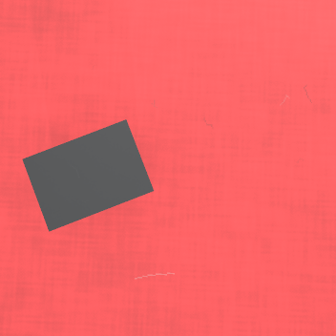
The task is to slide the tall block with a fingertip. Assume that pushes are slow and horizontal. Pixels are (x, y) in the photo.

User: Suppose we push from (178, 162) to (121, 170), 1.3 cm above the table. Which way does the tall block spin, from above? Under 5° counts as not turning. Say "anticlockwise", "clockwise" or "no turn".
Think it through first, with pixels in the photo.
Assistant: In the photo, it goes mostly left.
The center of mass is at (95, 175).
The push's line passes through the center of mass.
Pushing left, through the center of mass, slides it with almost no turn.
Answer: no turn
